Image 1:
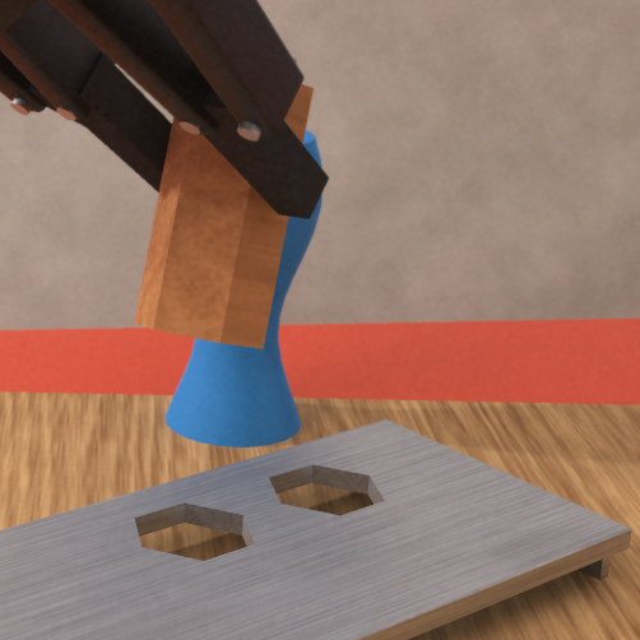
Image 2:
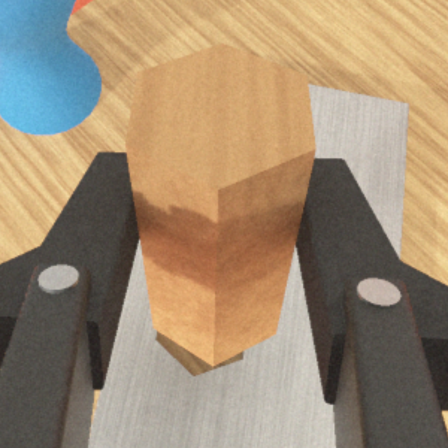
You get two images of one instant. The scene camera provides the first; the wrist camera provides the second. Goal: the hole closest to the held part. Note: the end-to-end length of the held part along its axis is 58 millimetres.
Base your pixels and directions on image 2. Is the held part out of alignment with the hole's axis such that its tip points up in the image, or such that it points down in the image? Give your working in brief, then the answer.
Tip at [215, 298]
50 mm back along its center line: [219, 146]
If it were straight, that would be at [245, 238]
The difference has a component of 97.9 px up in the image
At about 6.41 px/mm, that's 97.9 / 6.41 = 15.3 mm
Its upper end leans asin(15.3 / 50) = 18° that way, so its tip points down in the image
Answer: down
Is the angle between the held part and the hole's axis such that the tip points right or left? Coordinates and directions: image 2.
right
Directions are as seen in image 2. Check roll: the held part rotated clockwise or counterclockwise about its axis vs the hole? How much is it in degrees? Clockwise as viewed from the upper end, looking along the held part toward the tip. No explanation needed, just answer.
counterclockwise, 8°
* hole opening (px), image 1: [193, 530]
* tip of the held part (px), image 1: [198, 335]
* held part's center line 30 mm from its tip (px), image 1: [223, 203]
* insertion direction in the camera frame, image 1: [-0.04, 0.95, 0.31]
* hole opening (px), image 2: [203, 323]
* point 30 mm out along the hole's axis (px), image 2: [211, 307]
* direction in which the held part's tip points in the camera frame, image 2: [0.03, 0.67, 0.75]
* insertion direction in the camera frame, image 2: [-0.03, 0.41, 0.91]
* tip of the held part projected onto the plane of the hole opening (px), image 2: [201, 326]
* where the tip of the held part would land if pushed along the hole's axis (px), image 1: [189, 531]
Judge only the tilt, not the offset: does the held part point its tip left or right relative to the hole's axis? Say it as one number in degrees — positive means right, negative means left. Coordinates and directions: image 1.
-8
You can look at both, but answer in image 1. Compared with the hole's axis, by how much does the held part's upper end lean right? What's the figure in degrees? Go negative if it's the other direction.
+8
